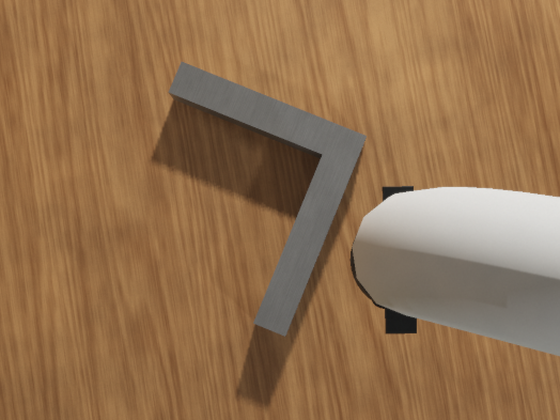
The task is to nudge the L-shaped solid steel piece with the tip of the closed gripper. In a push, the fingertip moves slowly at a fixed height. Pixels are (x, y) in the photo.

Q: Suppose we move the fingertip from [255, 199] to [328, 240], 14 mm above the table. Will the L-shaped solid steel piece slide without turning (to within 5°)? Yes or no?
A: No
